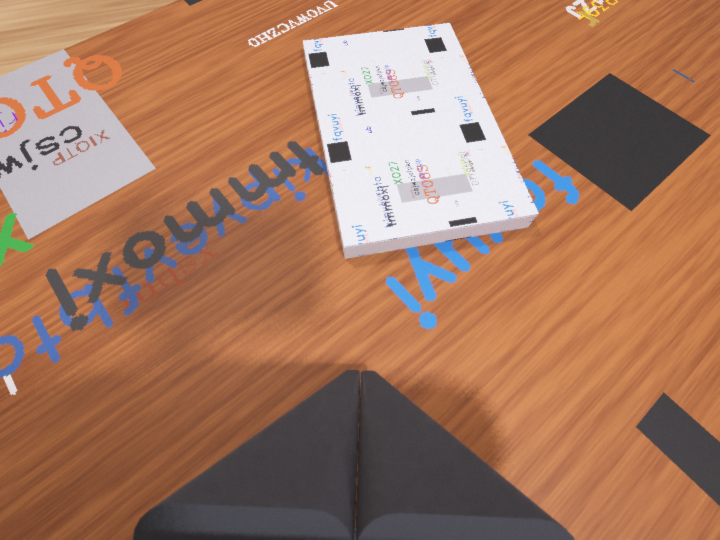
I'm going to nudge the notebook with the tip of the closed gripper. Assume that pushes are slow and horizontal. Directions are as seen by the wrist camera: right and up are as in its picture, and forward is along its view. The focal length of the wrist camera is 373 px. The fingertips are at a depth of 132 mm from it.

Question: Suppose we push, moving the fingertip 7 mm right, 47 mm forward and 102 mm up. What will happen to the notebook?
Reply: It slides, and turns clockwise by about 15° (seen from above).
